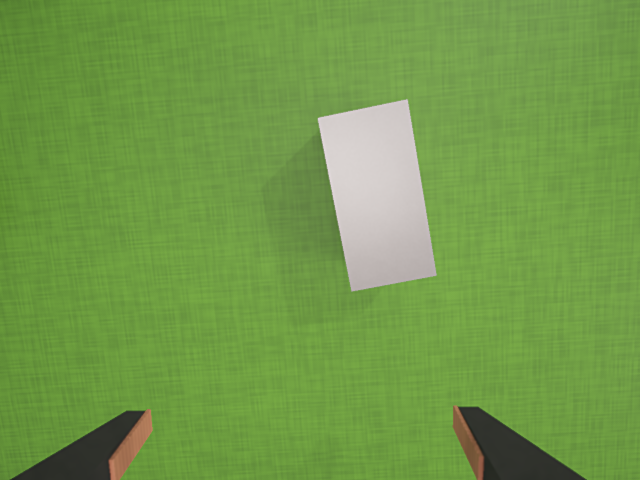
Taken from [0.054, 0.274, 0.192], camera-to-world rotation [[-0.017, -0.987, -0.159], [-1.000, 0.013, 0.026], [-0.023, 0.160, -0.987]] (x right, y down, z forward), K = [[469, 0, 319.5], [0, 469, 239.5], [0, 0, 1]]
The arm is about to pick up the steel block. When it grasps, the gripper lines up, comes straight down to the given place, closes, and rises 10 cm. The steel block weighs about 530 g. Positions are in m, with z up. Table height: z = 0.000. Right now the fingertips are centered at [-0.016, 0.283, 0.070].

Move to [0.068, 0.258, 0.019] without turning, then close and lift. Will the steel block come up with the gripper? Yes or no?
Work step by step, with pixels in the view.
Open fingertips: [257, 126] and [495, 119]
Their height above the table: 0.019 m
Way in: clear.
The fingers overlap it by 0.024 m from their tips.
Width at the pads: 0.028 m
Once gripped, the pads press on it head-on.
Weight: about 530 g
Center of mass: [372, 194], 0.026 m horizontally from the middle of where it's gripped
The pads can hold that.
Answer: Yes

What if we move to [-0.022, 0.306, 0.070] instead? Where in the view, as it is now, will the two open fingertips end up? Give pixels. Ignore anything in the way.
[75, 438] and [371, 435]

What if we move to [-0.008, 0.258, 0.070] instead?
[240, 390] and [547, 386]

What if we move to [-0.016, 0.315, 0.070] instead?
[42, 420] and [339, 416]

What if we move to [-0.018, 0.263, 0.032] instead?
[247, 368] and [483, 365]

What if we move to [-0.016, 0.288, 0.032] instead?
[178, 363] and [412, 360]

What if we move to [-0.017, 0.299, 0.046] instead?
[133, 383] and [387, 379]

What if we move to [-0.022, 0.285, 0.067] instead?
[150, 433] and [442, 430]
